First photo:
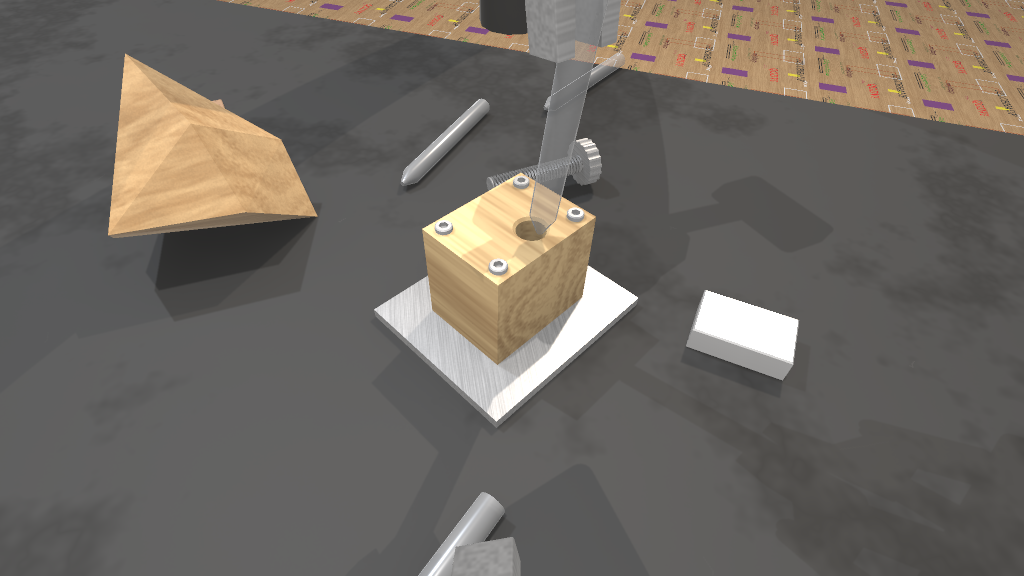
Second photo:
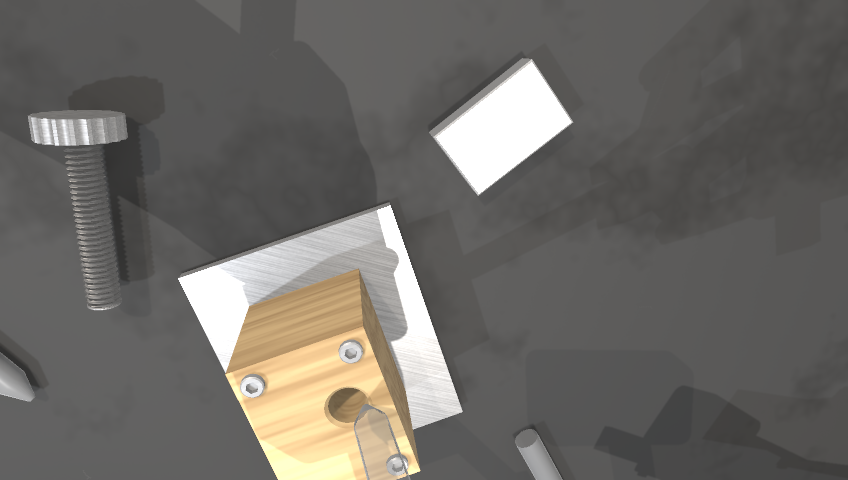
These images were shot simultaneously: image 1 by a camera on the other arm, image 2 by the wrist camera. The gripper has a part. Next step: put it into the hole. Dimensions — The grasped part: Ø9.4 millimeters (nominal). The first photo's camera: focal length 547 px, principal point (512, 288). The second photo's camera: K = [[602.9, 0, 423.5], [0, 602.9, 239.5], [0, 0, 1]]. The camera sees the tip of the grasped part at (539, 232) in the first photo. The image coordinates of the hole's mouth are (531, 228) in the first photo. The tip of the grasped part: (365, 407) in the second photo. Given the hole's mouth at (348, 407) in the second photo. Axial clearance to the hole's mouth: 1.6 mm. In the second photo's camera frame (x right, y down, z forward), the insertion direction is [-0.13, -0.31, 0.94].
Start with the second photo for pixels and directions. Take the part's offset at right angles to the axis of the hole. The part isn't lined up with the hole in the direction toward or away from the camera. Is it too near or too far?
Too near

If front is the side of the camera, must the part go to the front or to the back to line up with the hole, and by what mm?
To the back, 0.6 mm.

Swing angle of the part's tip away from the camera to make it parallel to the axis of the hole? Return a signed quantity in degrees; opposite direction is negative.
-1

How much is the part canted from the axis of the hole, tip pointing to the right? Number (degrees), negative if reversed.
-8

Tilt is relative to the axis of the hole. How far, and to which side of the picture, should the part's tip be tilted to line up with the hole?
8° to the right

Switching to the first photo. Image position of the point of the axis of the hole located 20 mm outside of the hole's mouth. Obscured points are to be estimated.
(534, 182)

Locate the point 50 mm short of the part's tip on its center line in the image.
(565, 110)

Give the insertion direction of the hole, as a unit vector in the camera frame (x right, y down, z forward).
[-0.02, 0.69, 0.72]

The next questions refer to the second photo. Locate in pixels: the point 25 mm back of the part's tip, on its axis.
(383, 463)

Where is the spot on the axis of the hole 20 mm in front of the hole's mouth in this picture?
(349, 453)

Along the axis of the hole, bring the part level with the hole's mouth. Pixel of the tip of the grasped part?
(365, 404)

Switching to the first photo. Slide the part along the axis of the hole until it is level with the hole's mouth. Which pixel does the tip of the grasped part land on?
(539, 235)
